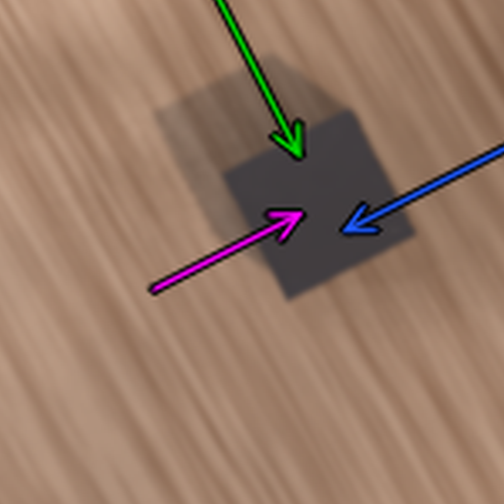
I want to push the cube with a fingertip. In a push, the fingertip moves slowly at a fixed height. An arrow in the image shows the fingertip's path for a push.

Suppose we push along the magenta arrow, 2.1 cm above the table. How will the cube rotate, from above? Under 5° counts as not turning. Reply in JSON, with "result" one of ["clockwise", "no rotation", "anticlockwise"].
{"result": "no rotation"}
